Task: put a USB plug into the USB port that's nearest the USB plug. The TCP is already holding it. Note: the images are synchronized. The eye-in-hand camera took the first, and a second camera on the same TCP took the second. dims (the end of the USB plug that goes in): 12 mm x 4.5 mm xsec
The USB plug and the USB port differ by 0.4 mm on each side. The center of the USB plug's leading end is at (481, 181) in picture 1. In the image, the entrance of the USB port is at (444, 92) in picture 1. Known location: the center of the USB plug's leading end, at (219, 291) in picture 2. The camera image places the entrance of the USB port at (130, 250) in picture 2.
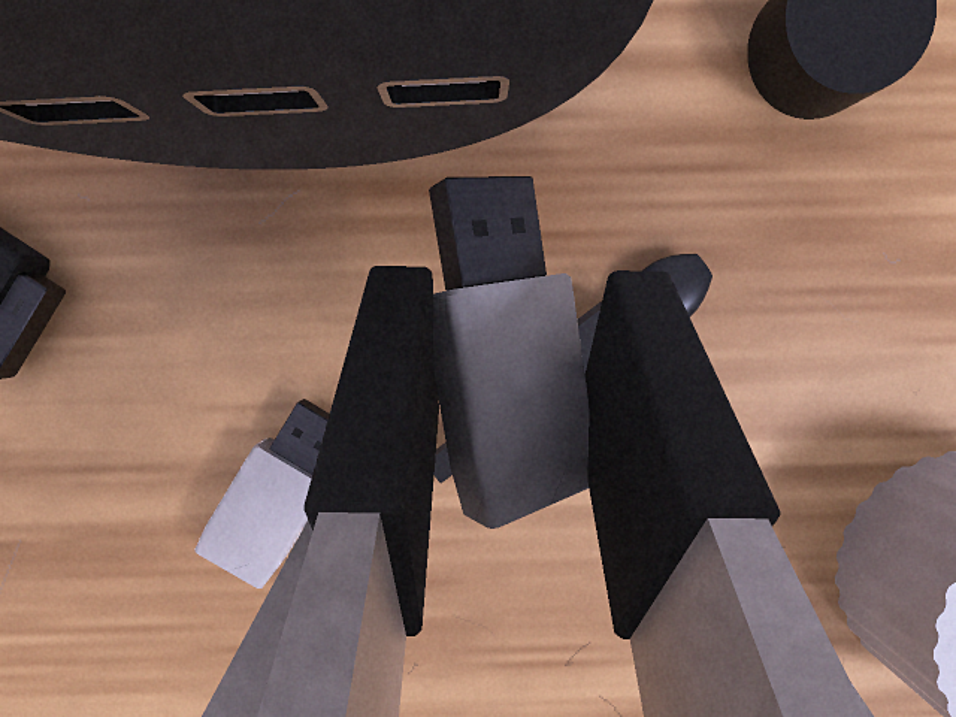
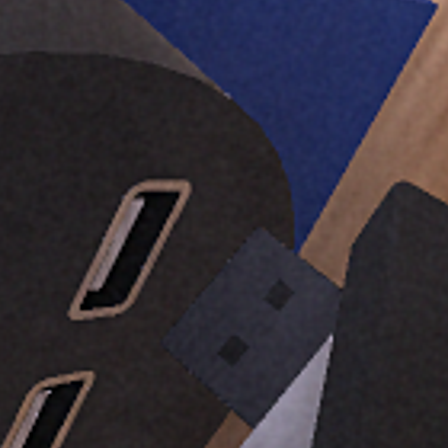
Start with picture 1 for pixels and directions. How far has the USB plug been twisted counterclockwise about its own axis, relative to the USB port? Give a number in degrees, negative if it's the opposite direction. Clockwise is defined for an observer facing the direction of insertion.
-31
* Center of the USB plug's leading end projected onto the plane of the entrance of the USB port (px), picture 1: (476, 90)
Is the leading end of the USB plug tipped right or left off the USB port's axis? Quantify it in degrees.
Left, 6°
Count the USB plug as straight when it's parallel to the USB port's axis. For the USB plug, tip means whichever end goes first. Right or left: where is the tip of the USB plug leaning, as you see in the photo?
left
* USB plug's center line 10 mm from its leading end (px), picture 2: (305, 363)
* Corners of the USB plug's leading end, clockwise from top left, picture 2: (257, 223), (278, 244), (181, 359), (156, 342)
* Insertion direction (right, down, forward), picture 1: [-0.05, -0.99, -0.10]
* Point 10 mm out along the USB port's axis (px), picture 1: (449, 181)
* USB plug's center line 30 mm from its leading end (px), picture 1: (520, 429)
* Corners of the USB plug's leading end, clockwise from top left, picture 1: (427, 188), (445, 176), (533, 175), (511, 185)
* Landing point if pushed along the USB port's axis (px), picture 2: (146, 215)
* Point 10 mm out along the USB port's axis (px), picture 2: (199, 325)
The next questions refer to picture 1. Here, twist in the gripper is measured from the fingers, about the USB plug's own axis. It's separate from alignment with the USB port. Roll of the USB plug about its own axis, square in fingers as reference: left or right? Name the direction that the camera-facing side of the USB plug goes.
Right
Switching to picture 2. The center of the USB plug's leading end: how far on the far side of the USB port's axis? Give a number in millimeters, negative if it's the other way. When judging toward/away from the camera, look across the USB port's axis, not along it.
-2.3
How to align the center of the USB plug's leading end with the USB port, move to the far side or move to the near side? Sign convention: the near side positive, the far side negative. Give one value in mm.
-2.3
